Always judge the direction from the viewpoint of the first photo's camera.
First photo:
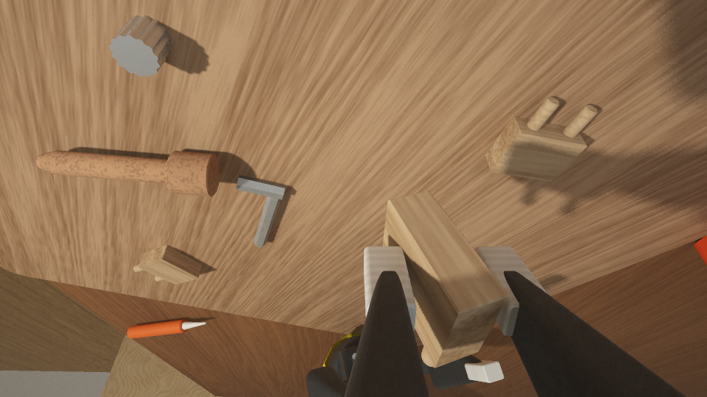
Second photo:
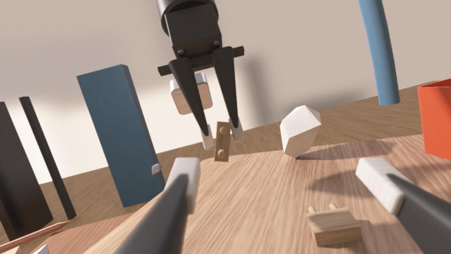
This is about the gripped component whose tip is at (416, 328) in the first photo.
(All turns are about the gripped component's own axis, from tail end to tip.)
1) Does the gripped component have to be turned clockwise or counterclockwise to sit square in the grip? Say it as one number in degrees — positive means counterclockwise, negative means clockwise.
-19

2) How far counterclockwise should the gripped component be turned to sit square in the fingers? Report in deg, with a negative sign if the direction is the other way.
-19
